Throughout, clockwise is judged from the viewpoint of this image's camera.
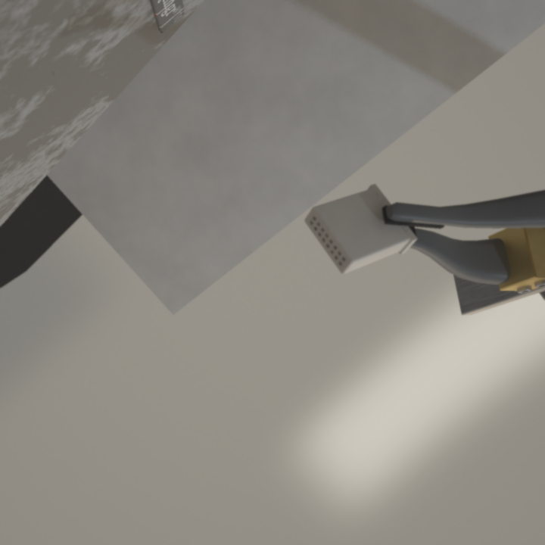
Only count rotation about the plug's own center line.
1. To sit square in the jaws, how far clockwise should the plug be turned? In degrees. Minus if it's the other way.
17
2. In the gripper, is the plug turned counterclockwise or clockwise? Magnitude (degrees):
17° counterclockwise
